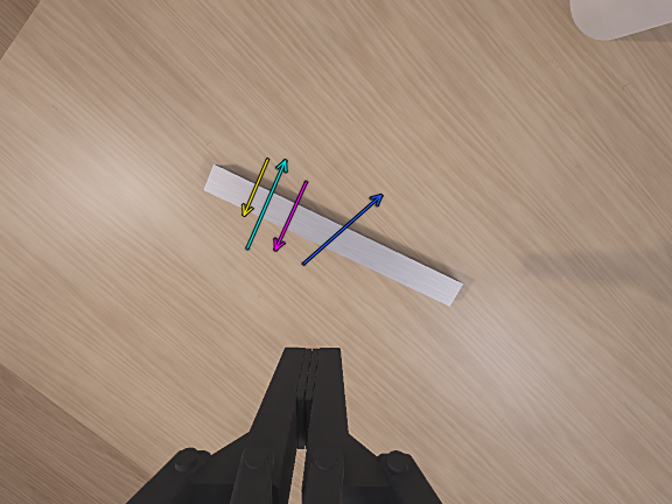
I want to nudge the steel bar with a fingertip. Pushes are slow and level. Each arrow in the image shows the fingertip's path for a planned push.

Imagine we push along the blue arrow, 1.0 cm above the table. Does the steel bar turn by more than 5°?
Yes
